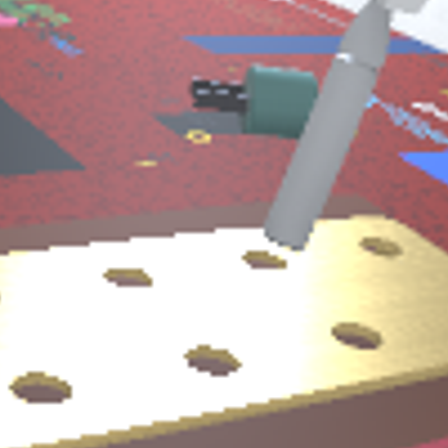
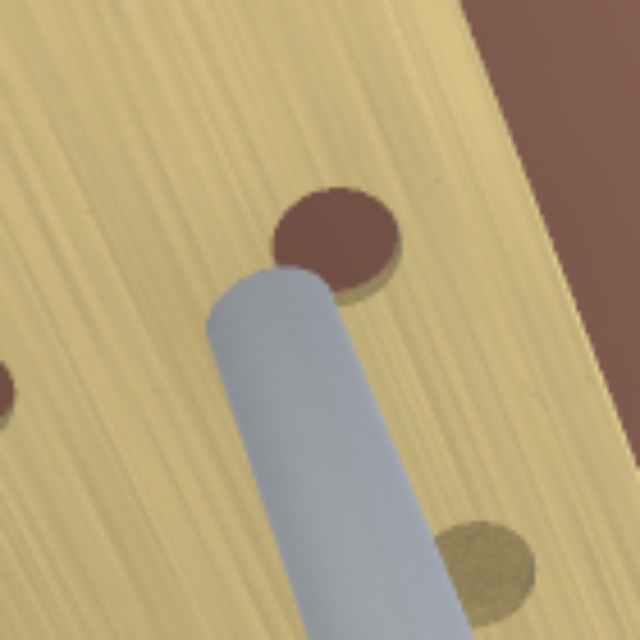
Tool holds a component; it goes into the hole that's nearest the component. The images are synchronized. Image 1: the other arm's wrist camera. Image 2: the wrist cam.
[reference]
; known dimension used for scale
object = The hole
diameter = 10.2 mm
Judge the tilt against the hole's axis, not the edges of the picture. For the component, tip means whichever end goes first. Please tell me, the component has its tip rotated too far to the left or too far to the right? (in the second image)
Too far to the left.

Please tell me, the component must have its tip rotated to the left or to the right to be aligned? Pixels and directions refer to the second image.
To the right.

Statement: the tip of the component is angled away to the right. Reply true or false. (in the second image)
false

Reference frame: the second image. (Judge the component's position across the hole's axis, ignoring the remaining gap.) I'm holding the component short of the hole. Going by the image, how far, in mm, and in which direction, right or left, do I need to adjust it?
6 mm, right

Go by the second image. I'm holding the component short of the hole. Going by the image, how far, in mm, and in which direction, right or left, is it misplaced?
6 mm, left

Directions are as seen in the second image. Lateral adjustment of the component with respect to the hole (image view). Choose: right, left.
Right

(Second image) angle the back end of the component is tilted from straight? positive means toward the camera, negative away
-19.1°

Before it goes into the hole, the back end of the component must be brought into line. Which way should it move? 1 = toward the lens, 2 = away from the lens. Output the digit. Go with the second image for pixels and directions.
1

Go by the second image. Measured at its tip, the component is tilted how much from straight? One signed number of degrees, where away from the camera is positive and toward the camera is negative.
-19.1°
